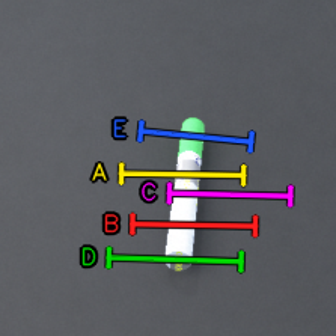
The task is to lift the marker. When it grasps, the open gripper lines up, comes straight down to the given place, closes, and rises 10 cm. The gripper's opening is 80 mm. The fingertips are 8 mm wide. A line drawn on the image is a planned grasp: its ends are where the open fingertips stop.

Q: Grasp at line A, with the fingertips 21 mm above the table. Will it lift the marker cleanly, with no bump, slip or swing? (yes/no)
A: no
